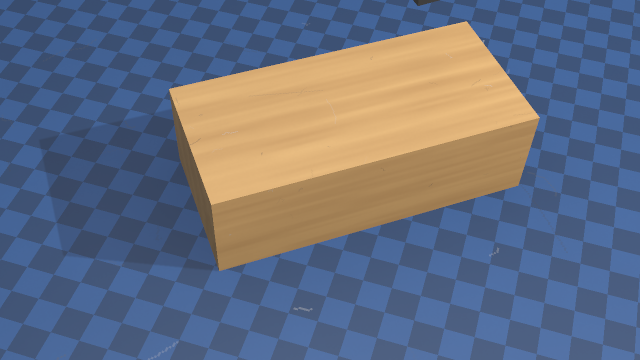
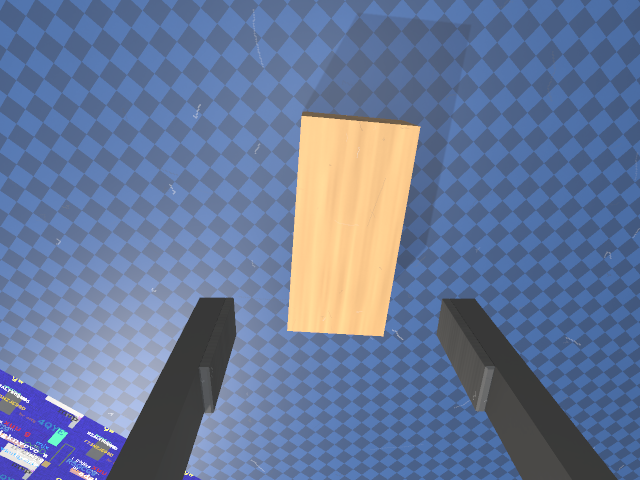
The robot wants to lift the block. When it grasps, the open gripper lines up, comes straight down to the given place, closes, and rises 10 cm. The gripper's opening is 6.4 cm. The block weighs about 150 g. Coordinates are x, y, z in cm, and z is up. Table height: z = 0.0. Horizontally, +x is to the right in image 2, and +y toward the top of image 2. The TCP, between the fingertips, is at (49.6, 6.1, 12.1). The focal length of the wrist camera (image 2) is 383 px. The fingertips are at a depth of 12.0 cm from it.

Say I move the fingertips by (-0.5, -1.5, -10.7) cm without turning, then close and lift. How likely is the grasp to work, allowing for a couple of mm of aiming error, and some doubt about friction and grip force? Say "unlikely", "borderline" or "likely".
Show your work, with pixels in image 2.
Open fingertips: (261, 236) and (370, 237)
Their height above the table: 1.3 cm
Way in: a finger hits the block at (379, 264).
Answer: unlikely

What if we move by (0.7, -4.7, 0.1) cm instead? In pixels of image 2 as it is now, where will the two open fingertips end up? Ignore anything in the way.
(266, 431) and (445, 429)

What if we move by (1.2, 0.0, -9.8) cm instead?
(289, 217) and (405, 218)

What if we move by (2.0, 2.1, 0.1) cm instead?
(297, 253) and (514, 255)

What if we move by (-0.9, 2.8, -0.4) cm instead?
(198, 227) and (413, 229)
